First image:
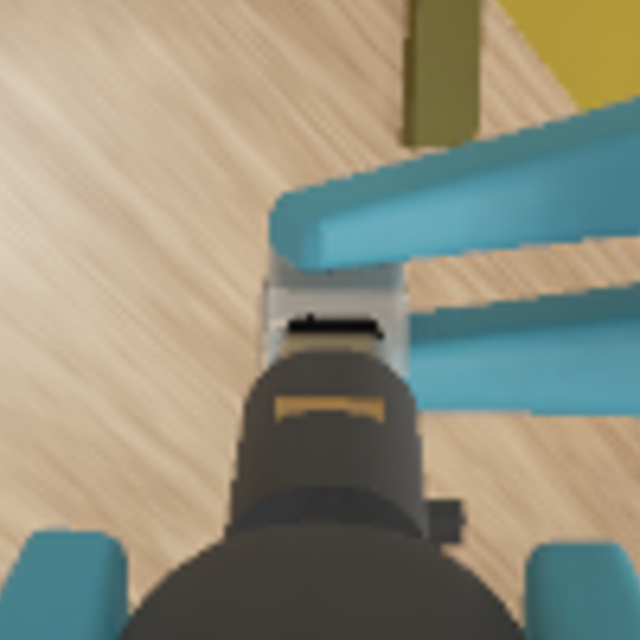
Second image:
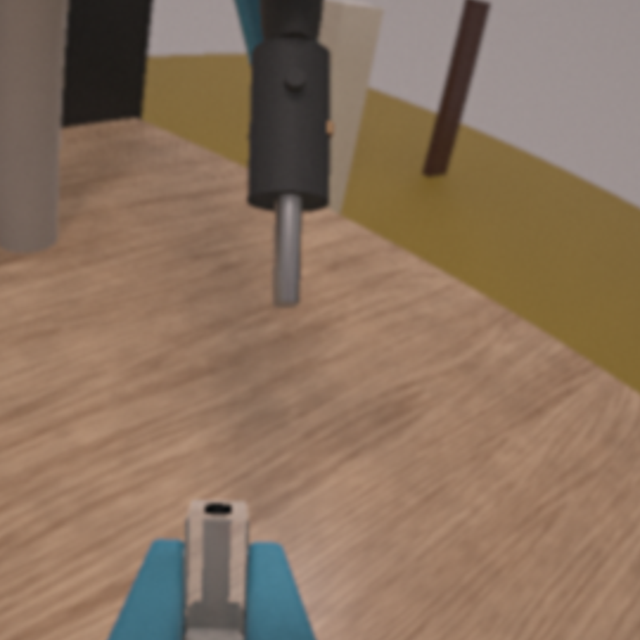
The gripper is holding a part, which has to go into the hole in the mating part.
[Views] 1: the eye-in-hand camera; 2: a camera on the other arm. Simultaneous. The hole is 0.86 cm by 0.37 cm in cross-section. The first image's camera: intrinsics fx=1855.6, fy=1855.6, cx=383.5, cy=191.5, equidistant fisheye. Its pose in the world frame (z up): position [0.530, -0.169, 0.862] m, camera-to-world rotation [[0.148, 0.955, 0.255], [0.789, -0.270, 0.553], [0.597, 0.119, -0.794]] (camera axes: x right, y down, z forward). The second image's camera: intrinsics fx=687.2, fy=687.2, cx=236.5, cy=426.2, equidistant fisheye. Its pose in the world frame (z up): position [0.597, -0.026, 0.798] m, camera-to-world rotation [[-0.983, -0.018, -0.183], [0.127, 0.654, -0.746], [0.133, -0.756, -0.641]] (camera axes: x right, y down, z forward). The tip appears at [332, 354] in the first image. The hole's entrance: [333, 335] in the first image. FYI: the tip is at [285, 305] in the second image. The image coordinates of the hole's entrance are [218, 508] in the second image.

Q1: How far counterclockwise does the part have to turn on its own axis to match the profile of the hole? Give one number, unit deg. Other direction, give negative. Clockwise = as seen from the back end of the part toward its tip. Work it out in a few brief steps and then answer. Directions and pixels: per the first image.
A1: Across its tip, its midline runs from [279, 353] to [385, 355]
Matched to the hole, that would run from [279, 353] to [385, 355]
So it's rolled about 0°
=> 0

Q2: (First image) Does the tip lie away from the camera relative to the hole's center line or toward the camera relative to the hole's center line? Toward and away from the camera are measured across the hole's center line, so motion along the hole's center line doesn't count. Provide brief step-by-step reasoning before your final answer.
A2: The first image: tip at [332, 354], hole at [333, 335]
The second image: tip at [285, 305], hole at [218, 508]
Let g be the gap along the axis, d the offset away from the first image's camera, and s the offset to the right in the first image
s ≈ 0.0 mm
In the first image it looks 1.4 mm out along the axis: 0.33 g + 0.94 d = 1.4
In the second image it looks 26.4 mm out along the axis: 0.98 g + 0.01 d - 0.19 s = 26.4
Solving: g = 27.0 mm, d = -8.0 mm
=> toward
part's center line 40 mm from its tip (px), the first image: [324, 614]
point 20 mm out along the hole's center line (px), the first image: [330, 420]
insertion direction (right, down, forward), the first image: [-0.01, -0.26, 0.97]
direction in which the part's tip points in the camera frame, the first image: [-0.02, -0.26, 0.97]
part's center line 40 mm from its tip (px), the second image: [291, 29]
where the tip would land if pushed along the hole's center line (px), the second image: [278, 510]
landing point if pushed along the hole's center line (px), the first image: [336, 248]
